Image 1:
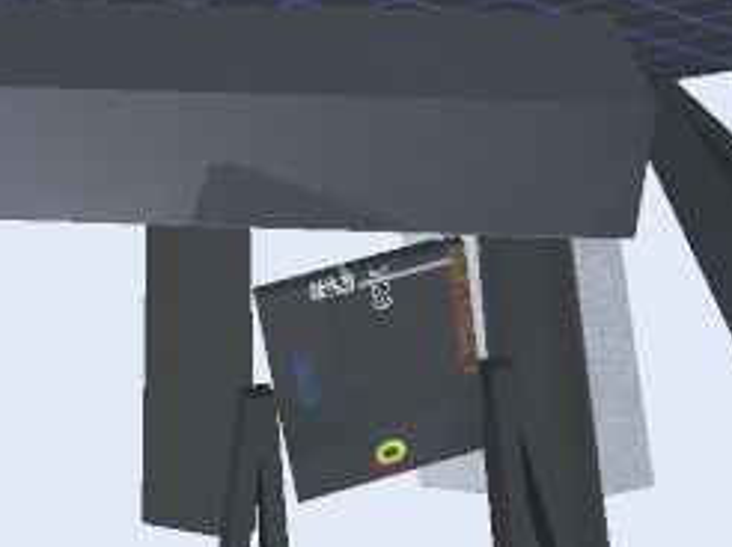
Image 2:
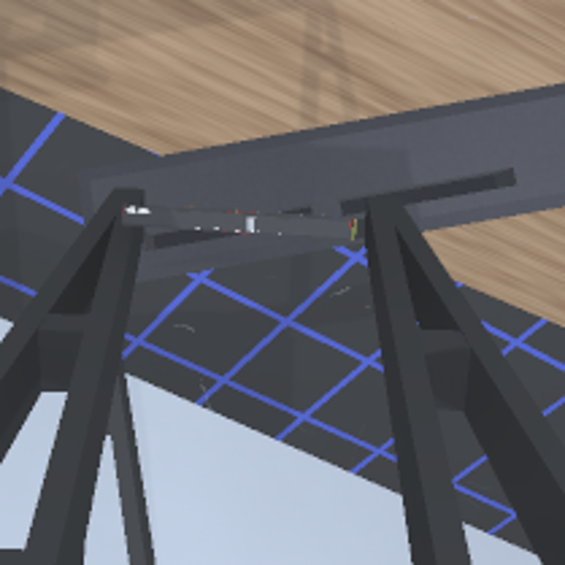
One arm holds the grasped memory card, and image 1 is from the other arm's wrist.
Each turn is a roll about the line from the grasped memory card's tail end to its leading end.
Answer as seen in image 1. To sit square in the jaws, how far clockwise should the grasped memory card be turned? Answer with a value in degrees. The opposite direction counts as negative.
+2

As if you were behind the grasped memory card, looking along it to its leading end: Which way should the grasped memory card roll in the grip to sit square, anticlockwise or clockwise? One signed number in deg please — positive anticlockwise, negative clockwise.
+2

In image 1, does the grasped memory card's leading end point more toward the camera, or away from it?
toward
